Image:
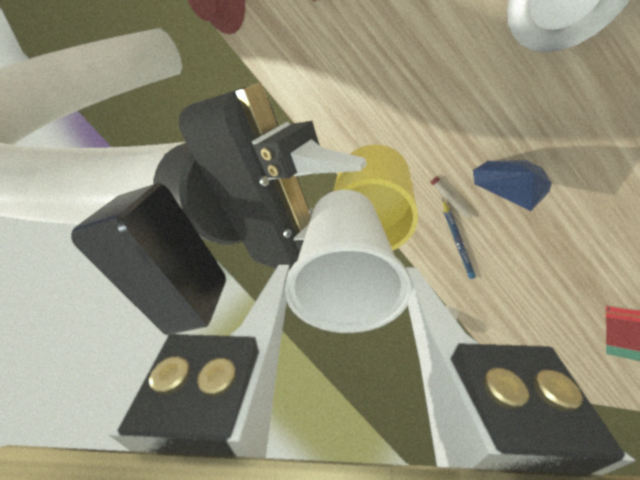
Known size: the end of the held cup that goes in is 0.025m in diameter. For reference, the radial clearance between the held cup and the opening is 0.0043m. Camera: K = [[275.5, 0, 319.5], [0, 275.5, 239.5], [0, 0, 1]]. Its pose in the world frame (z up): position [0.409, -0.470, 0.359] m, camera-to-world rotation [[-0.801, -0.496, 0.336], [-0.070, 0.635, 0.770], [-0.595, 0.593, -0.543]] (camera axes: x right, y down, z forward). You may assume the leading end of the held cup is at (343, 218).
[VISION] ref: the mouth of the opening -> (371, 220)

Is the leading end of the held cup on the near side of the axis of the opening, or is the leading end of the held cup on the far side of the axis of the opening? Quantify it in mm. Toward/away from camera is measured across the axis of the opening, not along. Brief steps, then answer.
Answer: Tip at (343, 218), opening at (371, 220)
Gap along the axis ≈ 6.6 mm
Pushed straight in, it lands at (345, 209)
Its miss has a component of 8.0 px to the near side
Scale that way ≈ 2.02 px/mm
Offset = 8.0 / 2.02 = 4.0 mm
Answer: near side, 4.0 mm
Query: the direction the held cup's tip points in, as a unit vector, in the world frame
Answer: [0.53, 0.22, -0.82]
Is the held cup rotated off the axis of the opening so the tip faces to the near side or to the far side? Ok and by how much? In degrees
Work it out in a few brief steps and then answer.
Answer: If it were straight, the held cup would be seen about 34° from end-on
It's seen about 33° from end-on
Its back end leans 34 - 33 = 1° to the near side, so its tip points to the far side
Answer: far side, 1°
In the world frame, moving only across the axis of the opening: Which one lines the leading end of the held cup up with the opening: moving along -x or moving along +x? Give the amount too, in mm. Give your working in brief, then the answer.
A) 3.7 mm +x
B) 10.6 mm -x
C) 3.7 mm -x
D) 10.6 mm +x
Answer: Move right ≈ 11.2 mm, along [-0.89, -0.09, -0.45]
Move to the far side ≈ 4.0 mm, along [-0.17, 0.98, 0.14]
x: 11.2 × -0.89 + 4.0 × -0.17 = -10.6 mm
Answer: B
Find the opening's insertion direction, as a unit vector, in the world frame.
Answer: [0.42, 0.20, -0.88]
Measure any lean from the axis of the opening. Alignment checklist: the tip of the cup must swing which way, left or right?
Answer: right
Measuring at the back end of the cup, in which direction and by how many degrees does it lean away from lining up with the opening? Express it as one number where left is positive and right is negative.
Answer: -7°
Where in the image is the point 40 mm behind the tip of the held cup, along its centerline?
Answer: (347, 295)
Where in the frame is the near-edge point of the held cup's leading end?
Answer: (346, 190)
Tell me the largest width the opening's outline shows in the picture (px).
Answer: 81 px
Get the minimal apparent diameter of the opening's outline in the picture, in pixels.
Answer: 67 px
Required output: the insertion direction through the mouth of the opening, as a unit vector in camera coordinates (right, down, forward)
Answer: [0.17, -0.61, 0.78]
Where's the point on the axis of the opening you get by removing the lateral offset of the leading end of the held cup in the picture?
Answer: (370, 229)
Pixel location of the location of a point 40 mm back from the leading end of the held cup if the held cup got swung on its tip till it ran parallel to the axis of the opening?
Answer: (329, 294)
